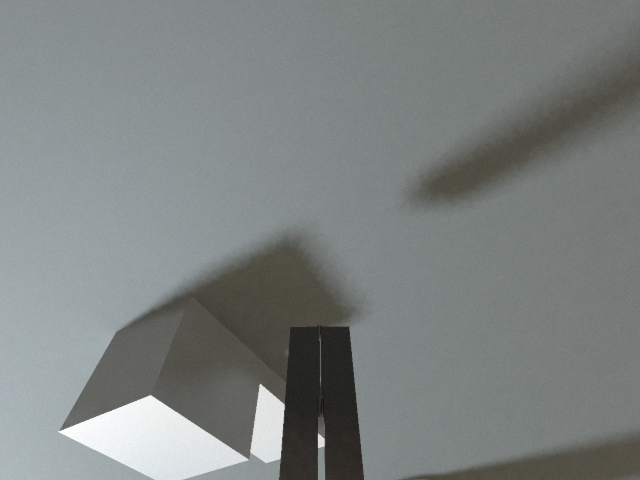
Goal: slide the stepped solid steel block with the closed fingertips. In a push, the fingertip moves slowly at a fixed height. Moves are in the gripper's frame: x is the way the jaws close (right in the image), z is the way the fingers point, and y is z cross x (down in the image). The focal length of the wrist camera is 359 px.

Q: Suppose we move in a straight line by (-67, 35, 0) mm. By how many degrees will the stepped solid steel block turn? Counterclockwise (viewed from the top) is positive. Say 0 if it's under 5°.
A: 15
